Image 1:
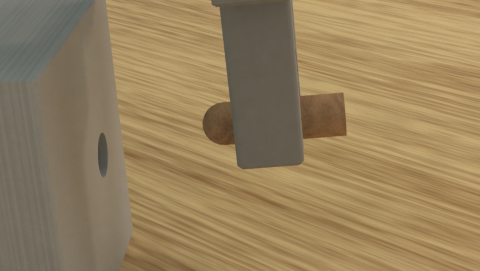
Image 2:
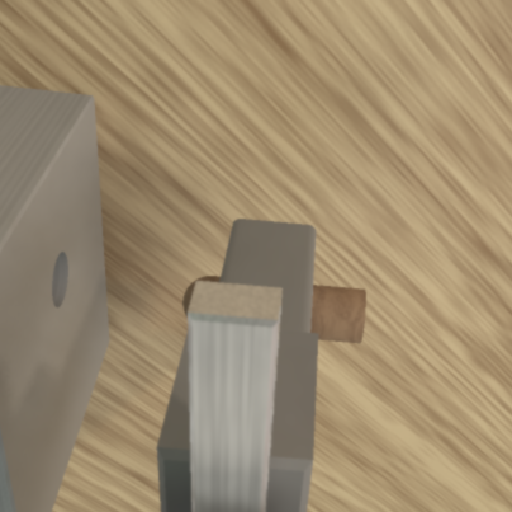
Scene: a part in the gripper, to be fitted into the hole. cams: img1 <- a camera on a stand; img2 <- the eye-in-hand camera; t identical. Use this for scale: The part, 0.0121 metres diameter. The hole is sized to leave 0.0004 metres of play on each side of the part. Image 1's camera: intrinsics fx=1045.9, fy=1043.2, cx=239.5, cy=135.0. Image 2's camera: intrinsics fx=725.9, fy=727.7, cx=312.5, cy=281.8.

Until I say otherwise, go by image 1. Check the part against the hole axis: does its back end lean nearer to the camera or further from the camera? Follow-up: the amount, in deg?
further, 1°
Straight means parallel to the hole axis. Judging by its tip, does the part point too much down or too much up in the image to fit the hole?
down
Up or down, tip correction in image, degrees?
Up 3°
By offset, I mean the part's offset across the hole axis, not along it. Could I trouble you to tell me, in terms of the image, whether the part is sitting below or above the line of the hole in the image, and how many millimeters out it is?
Above, 7 mm
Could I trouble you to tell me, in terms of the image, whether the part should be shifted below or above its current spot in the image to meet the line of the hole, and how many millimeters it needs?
Below, 7 mm
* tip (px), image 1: (203, 125)
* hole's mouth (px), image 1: (102, 155)
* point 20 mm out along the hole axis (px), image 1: (172, 152)
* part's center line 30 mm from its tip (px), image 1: (310, 116)
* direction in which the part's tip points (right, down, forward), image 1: [-0.99, 0.08, 0.07]
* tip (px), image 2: (183, 300)
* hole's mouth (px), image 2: (60, 279)
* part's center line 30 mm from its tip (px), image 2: (319, 312)
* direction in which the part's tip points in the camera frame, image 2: [-1.00, -0.09, -0.02]
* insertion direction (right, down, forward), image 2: [-0.99, -0.09, -0.07]
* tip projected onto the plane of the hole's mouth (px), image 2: (50, 288)
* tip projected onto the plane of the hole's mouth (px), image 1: (101, 128)
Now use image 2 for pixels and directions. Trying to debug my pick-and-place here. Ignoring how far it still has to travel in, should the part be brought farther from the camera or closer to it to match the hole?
Farther
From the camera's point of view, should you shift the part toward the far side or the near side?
The far side
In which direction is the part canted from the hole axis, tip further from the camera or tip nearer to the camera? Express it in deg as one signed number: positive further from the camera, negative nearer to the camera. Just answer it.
3
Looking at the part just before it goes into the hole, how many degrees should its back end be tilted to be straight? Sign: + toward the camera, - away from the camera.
-3°
